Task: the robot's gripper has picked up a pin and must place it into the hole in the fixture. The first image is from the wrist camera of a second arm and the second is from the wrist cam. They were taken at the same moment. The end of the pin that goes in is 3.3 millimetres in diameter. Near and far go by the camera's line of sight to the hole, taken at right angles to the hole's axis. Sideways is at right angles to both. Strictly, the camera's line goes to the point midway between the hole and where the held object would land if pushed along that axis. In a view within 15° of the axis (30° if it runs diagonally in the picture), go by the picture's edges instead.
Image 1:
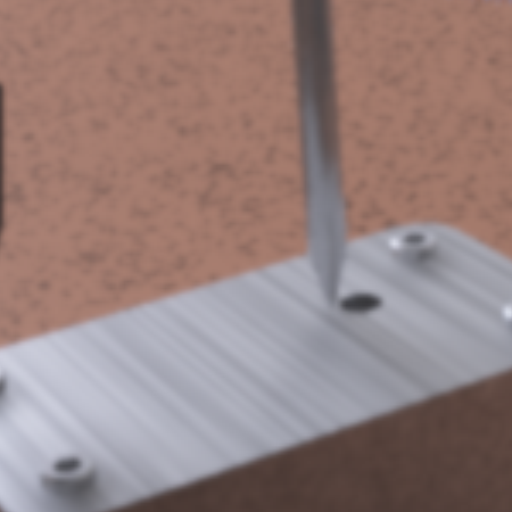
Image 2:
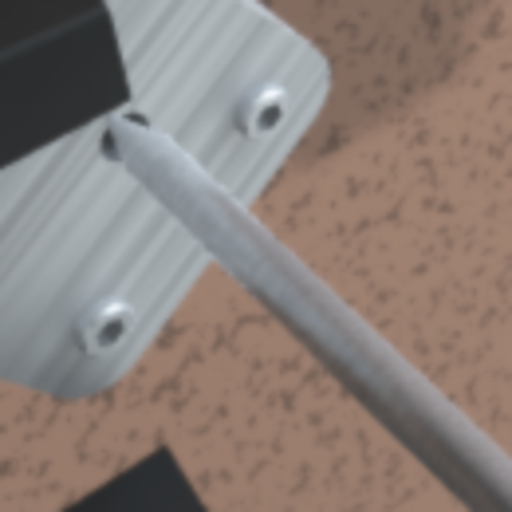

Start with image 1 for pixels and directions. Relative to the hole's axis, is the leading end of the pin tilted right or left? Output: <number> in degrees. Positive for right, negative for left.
0
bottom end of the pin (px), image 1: (331, 306)
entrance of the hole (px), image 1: (360, 302)
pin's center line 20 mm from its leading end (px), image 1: (315, 77)
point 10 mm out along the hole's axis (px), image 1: (353, 191)
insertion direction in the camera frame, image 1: [0.07, 0.89, 0.46]
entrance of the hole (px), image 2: (124, 137)
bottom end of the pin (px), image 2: (108, 117)
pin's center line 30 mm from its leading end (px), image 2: (396, 394)
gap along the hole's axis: 0.2 mm
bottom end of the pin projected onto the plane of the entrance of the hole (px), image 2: (107, 116)
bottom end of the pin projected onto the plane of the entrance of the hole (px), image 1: (331, 308)

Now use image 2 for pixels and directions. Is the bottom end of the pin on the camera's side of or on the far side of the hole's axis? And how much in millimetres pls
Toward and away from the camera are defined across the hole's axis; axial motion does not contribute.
camera's side, 2.5 mm

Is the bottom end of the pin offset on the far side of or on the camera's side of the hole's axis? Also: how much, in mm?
camera's side, 2.5 mm
